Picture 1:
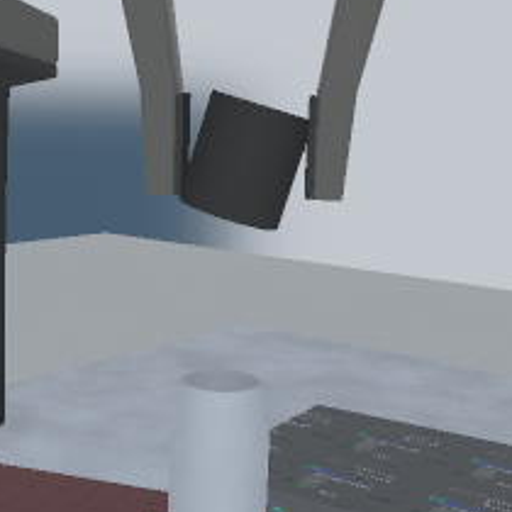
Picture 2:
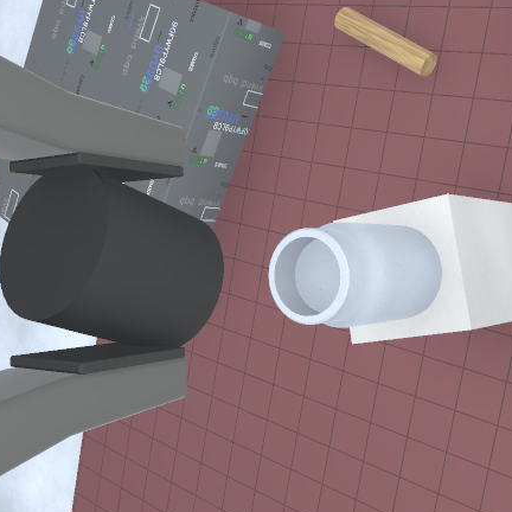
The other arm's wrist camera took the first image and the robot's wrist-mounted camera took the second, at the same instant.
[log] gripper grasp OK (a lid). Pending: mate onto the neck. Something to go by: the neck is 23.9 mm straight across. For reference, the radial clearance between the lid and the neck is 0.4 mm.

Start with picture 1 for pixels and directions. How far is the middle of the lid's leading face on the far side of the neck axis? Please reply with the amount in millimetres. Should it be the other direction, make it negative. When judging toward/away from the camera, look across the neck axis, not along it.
2.1
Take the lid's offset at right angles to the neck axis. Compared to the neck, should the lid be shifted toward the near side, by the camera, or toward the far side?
Toward the near side, 2.1 mm.
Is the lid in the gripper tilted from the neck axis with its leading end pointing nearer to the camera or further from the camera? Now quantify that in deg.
Further, 1 degree
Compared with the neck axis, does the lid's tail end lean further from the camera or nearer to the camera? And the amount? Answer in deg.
Nearer, 1 degree
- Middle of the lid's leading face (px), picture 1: (227, 214)
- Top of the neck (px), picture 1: (221, 380)
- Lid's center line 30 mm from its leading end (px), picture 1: (262, 105)
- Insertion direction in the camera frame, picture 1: [-0.02, 0.98, 0.20]
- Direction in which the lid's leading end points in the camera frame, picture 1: [-0.29, 0.93, 0.22]
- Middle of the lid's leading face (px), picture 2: (170, 282)
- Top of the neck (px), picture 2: (306, 276)
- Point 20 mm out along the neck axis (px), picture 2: (257, 278)
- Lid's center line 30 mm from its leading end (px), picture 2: (51, 240)
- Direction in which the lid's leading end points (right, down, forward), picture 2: [0.59, 0.28, 0.75]
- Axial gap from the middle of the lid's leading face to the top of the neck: 46.0 mm
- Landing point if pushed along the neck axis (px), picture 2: (299, 276)
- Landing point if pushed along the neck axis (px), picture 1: (221, 378)
